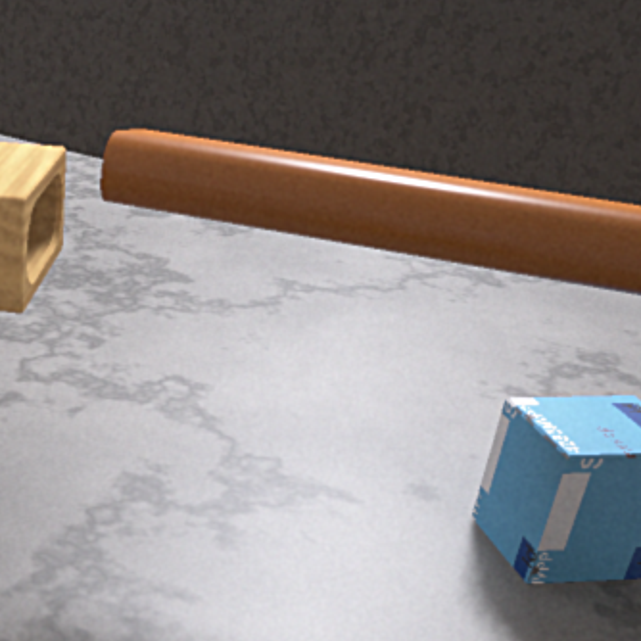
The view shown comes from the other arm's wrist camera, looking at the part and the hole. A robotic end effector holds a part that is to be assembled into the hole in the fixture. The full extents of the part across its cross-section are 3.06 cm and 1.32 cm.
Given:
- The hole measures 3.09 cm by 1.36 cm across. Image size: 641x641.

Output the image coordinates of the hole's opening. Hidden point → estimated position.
[45, 226]

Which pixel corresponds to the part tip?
[124, 164]

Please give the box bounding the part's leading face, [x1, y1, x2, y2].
[100, 129, 146, 201]

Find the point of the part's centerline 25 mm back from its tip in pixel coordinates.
[247, 184]

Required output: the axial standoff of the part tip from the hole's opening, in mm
12.3

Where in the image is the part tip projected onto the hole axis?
[108, 232]

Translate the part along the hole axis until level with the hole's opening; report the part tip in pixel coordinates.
[63, 159]

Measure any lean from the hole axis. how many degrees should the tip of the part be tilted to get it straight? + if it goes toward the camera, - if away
+9°

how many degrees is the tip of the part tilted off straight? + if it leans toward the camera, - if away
-9°

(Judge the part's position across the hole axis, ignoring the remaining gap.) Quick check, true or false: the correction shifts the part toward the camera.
True

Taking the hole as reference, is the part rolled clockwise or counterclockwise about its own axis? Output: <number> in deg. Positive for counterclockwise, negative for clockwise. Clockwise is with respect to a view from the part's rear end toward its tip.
-10
